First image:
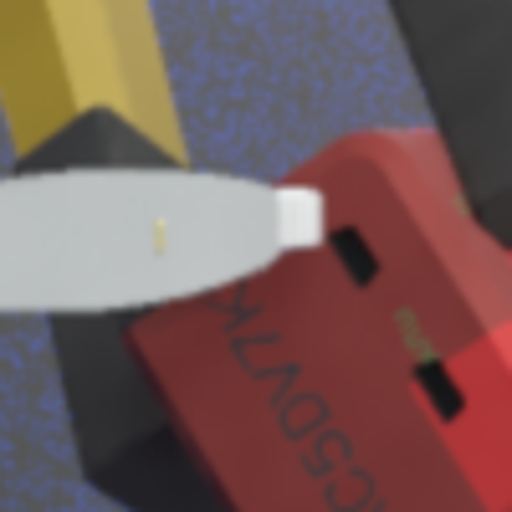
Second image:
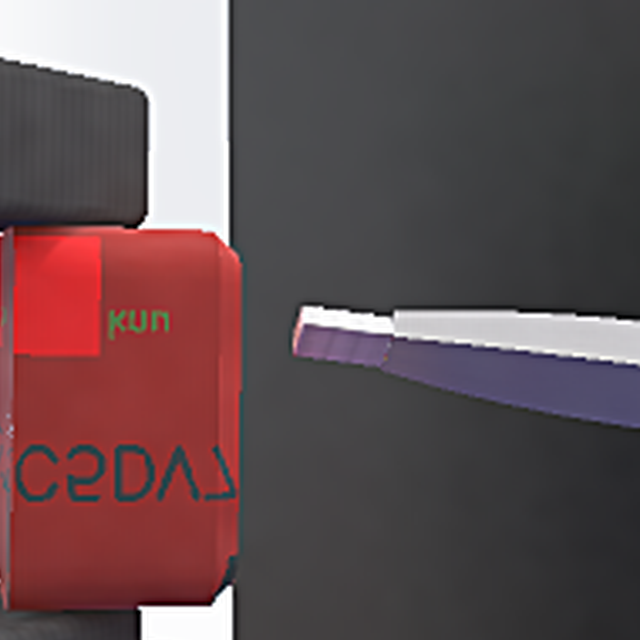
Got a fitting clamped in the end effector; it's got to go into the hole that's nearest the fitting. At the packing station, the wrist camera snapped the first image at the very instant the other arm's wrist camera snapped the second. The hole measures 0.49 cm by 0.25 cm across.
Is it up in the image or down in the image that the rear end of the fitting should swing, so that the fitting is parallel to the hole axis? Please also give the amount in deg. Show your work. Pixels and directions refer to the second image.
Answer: Tip at (298,329)
20 mm back along its center line: (562,364)
If it were straight, that would be at (558,332)
The difference has a component of 32.6 px down in the image
At about 13.37 px/mm, that's 32.6 / 13.37 = 2.4 mm
Its rear end leans asin(2.4 / 20) = 7° that way, so its tip points up in the image
Answer: up, 7°
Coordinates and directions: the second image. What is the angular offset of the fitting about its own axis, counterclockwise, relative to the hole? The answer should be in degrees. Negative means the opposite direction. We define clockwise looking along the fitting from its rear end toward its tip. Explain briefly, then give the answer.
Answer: Across its tip, its midline runs from (297,340) to (298,318)
Matched to the hole, that would run from (296,342) to (300,316)
So it's rolled about 34° clockwise
Answer: -34
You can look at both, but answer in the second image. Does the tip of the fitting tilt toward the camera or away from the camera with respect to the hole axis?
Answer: away
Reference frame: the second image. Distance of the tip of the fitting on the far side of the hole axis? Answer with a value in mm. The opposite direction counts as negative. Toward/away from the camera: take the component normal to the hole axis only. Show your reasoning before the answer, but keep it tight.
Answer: The second image: tip at (298,329), hole at (226,327)
The first image: tip at (308,218), hole at (354,254)
Let g be the gap along the axis, d the offset away from the second image's camera, and s the offset downward in the second image
s ≈ 0.1 mm
In the second image it looks 5.2 mm out along the axis: 0.99 g - 0.16 d = 5.2
In the first image it looks -3.0 mm across the axis (down is positive): 0.91 d + 0.41 s = -3.0
Solving: g = 4.7 mm, d = -3.3 mm
Answer: -3.3
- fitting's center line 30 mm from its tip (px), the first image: (92,239)
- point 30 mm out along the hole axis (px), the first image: (207,275)
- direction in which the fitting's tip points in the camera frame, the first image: [0.55, -0.03, 0.83]
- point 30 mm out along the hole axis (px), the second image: (608,331)
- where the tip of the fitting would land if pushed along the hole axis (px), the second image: (233,328)
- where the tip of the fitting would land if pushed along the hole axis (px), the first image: (330,216)
